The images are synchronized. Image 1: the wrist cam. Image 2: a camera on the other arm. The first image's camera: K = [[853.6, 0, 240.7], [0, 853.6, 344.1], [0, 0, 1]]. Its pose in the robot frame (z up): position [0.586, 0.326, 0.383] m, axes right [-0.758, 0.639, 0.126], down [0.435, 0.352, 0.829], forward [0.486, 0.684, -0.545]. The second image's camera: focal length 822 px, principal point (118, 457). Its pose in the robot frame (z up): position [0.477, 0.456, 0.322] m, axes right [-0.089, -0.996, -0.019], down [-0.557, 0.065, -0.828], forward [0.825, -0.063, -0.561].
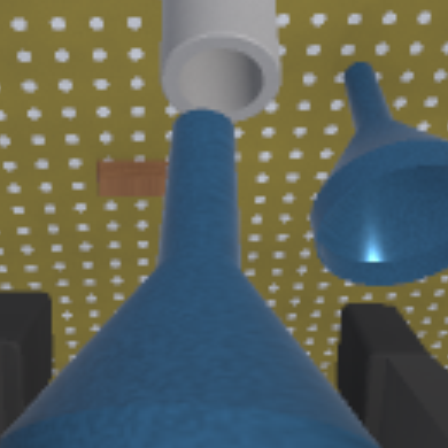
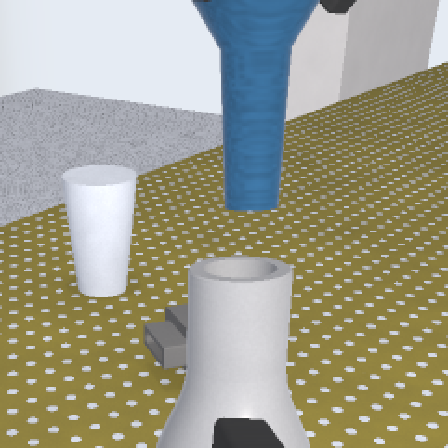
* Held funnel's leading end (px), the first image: (203, 130)
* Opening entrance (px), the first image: (221, 82)
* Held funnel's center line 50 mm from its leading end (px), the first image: (195, 384)
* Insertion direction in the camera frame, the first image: [-0.04, -0.87, 0.48]
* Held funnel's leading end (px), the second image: (251, 207)
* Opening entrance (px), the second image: (240, 268)
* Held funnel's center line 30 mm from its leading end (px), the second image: (255, 50)
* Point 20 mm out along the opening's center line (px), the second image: (243, 171)
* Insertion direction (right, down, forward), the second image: [0.03, 0.89, 0.46]
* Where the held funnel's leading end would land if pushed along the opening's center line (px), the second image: (248, 264)
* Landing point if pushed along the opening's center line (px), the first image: (202, 81)

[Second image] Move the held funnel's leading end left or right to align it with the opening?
Left

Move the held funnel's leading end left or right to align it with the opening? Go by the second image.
Left

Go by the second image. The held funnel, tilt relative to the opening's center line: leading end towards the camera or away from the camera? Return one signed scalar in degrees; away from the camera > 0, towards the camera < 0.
-3

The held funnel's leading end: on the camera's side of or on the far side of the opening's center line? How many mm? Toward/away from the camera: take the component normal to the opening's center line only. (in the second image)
Far side, 3 mm

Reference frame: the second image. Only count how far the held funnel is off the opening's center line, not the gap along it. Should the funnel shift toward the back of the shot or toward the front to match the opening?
Toward the front
